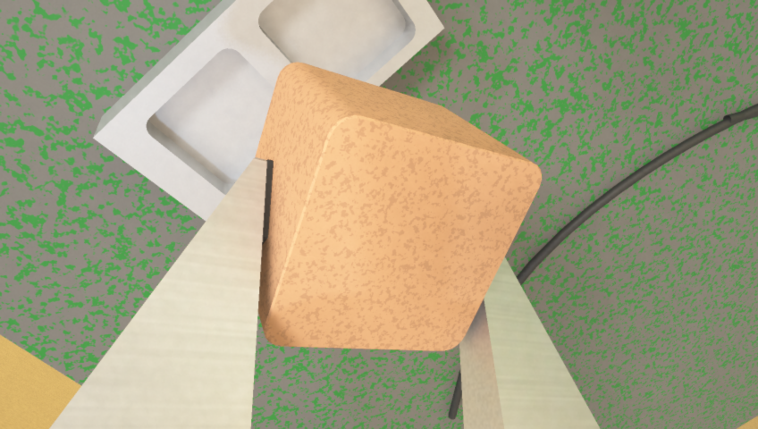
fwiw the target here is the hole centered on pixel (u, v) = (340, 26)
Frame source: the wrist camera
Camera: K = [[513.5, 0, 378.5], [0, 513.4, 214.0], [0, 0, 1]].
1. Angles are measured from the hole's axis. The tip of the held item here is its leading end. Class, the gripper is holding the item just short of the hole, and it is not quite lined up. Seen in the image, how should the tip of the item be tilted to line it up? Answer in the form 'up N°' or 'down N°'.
up 2°
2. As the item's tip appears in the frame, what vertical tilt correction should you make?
Tip tilted up
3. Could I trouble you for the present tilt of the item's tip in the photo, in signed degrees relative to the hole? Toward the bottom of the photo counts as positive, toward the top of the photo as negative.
+2°
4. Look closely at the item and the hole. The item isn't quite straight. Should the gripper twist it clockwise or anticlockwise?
clockwise
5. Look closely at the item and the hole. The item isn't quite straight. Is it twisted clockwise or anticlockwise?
anticlockwise
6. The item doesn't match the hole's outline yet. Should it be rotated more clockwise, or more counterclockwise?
It should be rotated more clockwise.
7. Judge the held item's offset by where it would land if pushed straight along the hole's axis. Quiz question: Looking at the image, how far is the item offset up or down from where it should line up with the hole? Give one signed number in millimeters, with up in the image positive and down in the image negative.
-15 mm
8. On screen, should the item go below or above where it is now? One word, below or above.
above
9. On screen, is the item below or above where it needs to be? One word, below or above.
below
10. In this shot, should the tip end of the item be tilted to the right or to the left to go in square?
It should be tilted to the right.
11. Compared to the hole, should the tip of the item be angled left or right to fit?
Right.
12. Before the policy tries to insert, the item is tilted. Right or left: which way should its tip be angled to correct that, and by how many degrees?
Right, 4 degrees
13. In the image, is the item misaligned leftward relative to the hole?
Yes
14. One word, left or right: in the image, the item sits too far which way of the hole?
left
